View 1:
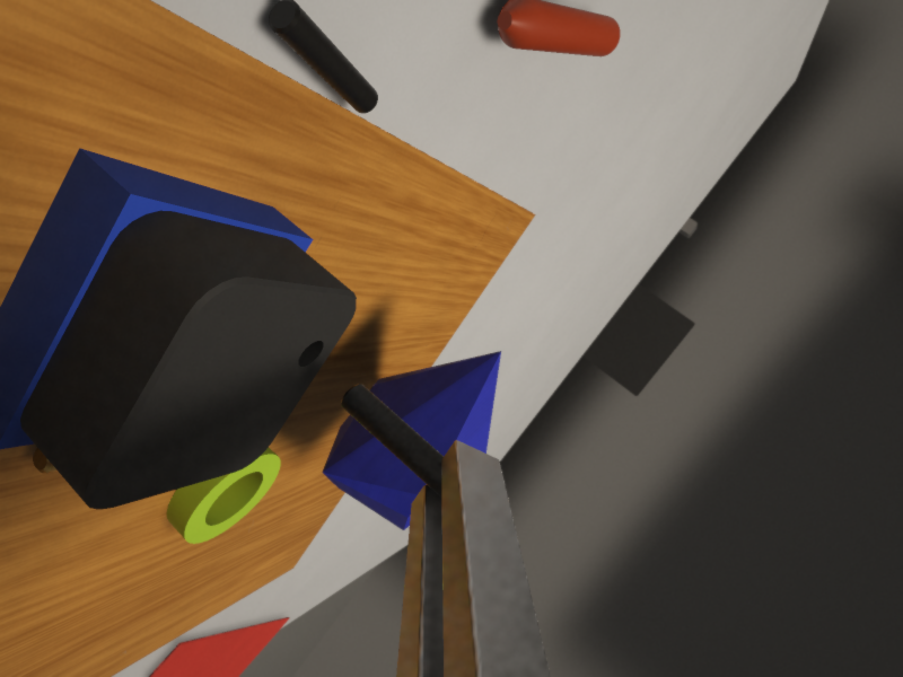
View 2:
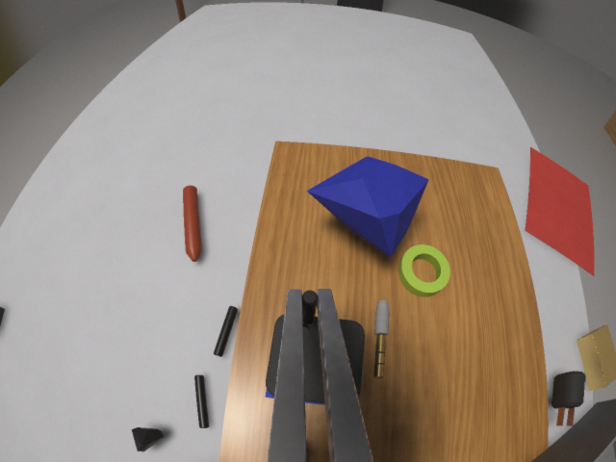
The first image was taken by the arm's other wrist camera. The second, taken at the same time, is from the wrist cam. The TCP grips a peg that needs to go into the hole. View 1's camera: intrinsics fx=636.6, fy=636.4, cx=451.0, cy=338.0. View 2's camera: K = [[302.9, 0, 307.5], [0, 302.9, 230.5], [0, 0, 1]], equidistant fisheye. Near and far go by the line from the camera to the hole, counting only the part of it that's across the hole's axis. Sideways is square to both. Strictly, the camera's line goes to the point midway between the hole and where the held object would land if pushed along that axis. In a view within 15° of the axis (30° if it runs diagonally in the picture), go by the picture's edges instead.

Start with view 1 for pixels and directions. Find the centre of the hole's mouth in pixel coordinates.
(311, 353)

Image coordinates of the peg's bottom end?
(350, 394)

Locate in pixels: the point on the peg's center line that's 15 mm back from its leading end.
(399, 438)

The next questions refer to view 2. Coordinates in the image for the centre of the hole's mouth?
(303, 329)

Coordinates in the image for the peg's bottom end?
(308, 318)

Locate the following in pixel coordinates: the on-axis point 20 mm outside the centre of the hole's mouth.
(303, 320)

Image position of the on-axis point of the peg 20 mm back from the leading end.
(309, 307)

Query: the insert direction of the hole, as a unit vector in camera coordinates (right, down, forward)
[-0.02, 0.52, 0.85]

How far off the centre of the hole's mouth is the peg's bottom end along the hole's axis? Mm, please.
12 mm

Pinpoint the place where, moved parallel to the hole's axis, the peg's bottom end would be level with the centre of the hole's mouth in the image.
(308, 324)

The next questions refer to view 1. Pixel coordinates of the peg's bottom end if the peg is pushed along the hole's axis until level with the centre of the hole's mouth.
(314, 361)

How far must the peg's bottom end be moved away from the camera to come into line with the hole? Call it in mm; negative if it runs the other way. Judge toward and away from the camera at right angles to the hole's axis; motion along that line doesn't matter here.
-4

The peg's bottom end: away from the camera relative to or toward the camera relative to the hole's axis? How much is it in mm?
4 mm away

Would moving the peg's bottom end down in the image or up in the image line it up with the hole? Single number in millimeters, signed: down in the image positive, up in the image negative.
-1

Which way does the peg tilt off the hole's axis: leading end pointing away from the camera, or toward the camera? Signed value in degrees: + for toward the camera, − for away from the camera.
0

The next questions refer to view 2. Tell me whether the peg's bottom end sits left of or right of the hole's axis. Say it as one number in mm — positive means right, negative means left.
3

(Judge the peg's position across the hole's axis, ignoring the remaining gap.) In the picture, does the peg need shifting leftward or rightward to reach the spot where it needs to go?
It needs shifting leftward.
